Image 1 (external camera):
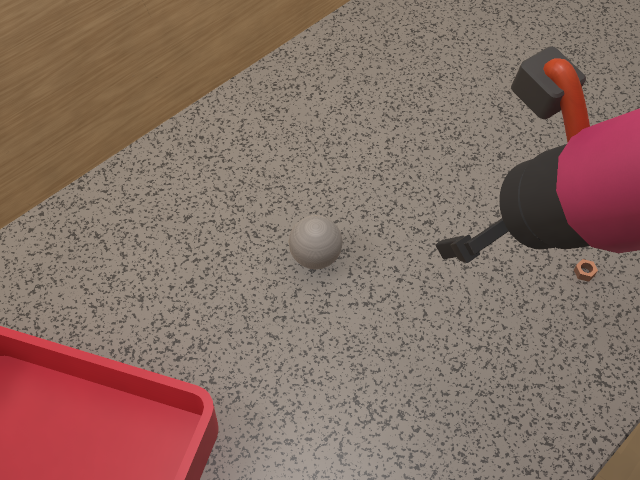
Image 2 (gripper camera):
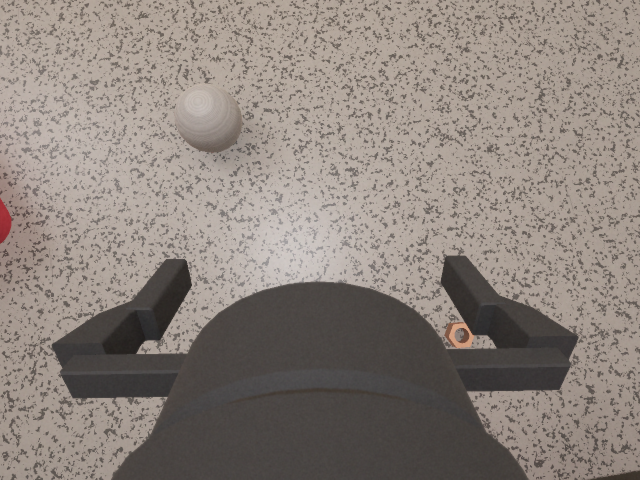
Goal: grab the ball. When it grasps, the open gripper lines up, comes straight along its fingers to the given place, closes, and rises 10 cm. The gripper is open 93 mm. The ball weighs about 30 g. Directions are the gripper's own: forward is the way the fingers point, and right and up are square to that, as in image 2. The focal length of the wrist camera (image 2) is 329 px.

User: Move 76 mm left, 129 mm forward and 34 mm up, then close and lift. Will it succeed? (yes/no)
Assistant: no
